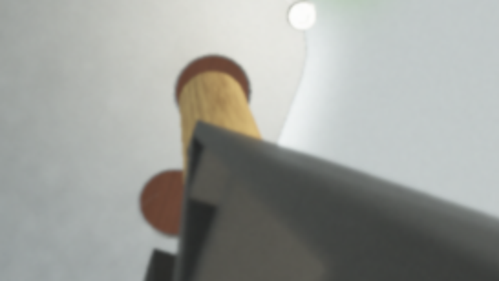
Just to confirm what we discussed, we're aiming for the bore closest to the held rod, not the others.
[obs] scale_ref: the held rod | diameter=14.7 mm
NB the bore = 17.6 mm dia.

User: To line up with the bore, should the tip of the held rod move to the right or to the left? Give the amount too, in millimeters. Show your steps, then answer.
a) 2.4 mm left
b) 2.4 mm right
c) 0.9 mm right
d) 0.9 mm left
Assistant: Tip at (211, 103), bore at (212, 93)
Gap along the axis ≈ 12.2 mm
Pushed straight in, it lands at (208, 91)
Its miss has a component of 3.6 px to the left
Scale that way ≈ 4.22 px/mm
Offset = 3.6 / 4.22 = 0.9 mm
Answer: c

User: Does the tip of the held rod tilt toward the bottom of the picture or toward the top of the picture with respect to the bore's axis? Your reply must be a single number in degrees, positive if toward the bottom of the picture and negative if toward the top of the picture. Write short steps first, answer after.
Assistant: Tip at (211, 103)
10 mm back along its center line: (214, 113)
If it were straight, that would be at (214, 113)
The difference has a component of 0.0 px toward the top of the picture
At about 4.61 px/mm, that's 0.0 / 4.61 = 0.0 mm
Its rear end leans asin(0.0 / 10) = 0° that way
Answer: 0

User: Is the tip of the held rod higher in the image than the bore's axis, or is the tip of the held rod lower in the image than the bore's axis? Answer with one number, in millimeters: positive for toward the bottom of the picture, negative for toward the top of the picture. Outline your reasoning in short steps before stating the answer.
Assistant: Tip at (211, 103), bore at (212, 93)
Gap along the axis ≈ 12.2 mm
Pushed straight in, it lands at (208, 91)
Its miss has a component of 1.2 px toward the top of the picture
Scale that way ≈ 4.15 px/mm
Offset = 1.2 / 4.15 = 0.3 mm
Answer: -0.3
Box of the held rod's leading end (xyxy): [185, 77, 237, 128]
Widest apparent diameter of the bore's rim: 74 px
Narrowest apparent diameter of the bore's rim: 72 px
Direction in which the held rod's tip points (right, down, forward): [0.00, -0.32, 0.95]
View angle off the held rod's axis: 13 deg
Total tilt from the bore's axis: 0 deg
